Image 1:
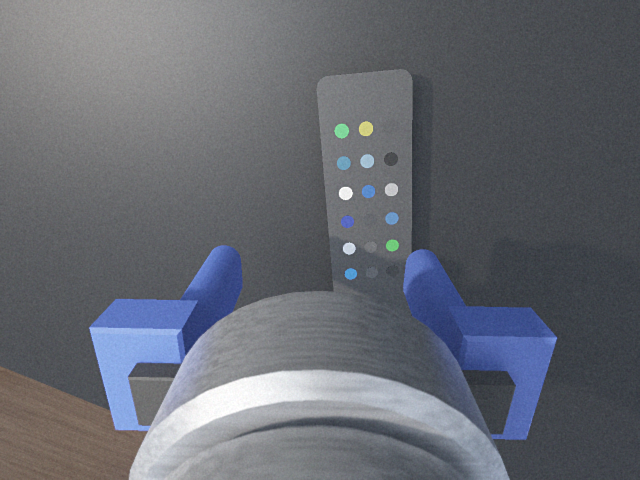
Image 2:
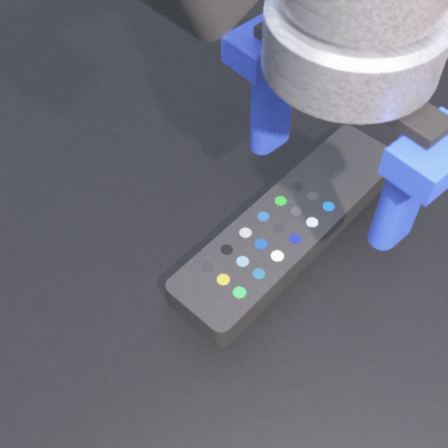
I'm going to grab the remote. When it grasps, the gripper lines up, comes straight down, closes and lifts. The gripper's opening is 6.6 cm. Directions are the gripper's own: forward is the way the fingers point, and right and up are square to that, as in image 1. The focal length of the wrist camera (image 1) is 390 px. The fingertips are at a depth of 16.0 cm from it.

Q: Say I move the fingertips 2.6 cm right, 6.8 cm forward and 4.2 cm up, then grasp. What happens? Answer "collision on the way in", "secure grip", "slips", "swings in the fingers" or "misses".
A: secure grip

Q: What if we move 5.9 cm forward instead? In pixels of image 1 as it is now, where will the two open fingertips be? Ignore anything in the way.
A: [264, 220] and [384, 223]

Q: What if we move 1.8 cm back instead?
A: [232, 292] and [412, 296]

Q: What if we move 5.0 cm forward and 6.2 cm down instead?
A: [266, 324] and [378, 327]

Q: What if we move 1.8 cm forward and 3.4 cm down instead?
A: [254, 316] and [390, 319]

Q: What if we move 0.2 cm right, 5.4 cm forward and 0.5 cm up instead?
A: [266, 215] and [390, 218]

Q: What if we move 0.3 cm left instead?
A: [234, 269] and [395, 273]

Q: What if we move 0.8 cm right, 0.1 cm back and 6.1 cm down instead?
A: [267, 386] and [408, 389]

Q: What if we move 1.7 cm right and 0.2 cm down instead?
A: [284, 274] and [445, 277]
